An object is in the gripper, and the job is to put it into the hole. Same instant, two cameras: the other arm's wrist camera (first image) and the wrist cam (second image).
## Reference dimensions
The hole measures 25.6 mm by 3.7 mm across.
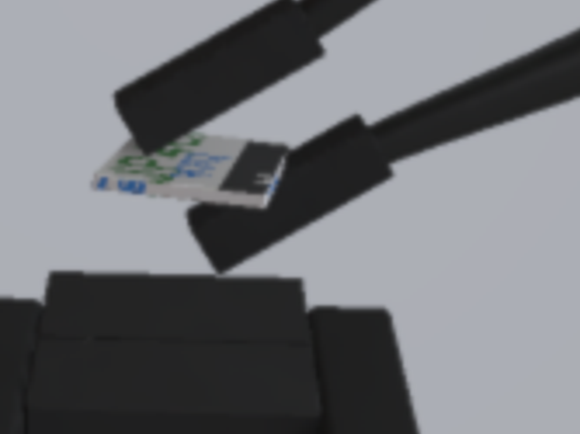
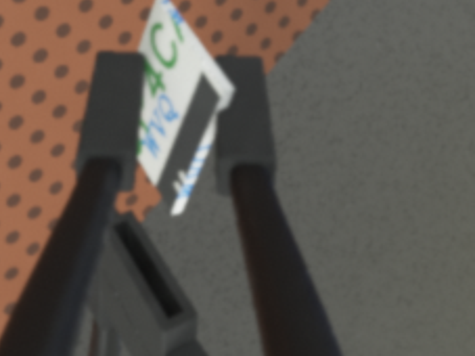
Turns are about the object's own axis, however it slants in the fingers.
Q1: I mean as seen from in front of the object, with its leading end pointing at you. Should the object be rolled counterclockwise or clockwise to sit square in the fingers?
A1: counterclockwise
